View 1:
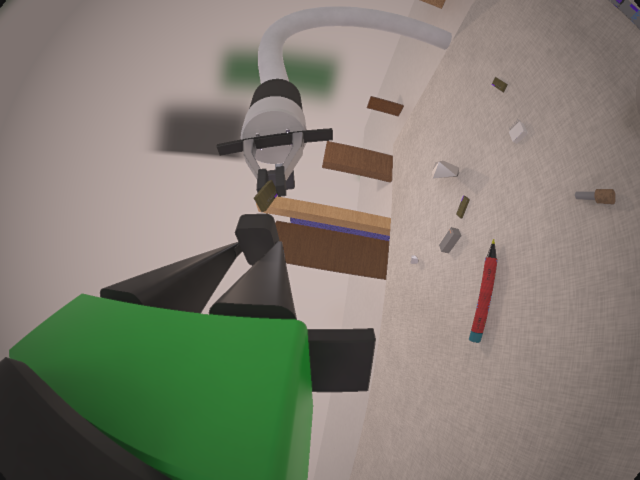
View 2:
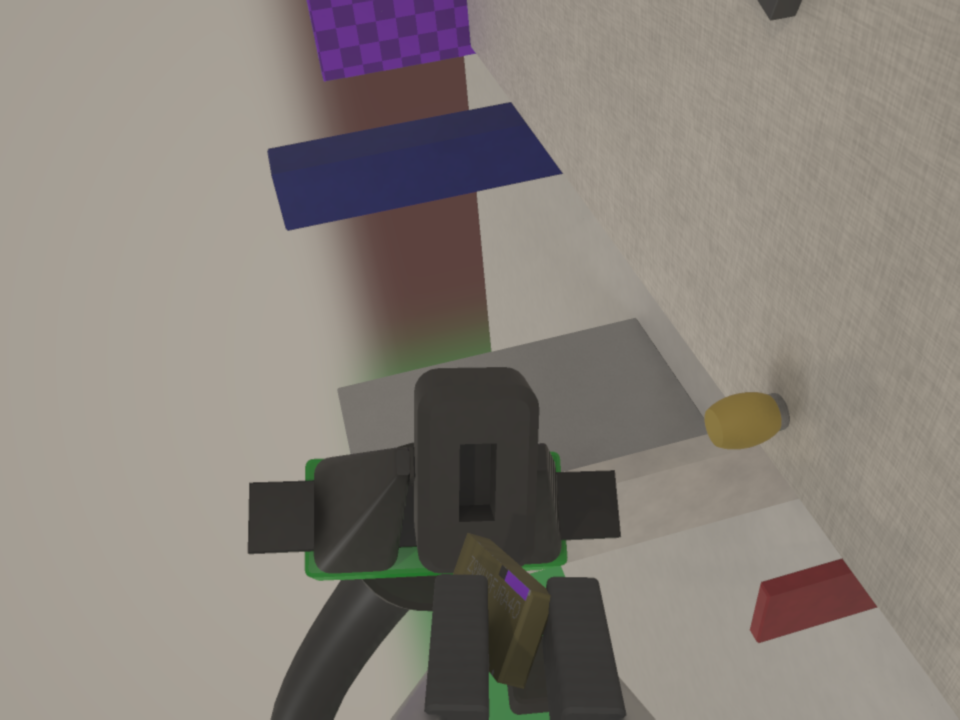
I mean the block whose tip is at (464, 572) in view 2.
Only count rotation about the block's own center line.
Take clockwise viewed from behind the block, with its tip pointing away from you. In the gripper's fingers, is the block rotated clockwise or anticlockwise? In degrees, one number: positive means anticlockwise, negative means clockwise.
-19
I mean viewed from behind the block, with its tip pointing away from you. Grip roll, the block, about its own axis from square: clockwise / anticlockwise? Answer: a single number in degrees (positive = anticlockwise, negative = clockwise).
-19
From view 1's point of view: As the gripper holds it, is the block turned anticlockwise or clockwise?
Anticlockwise
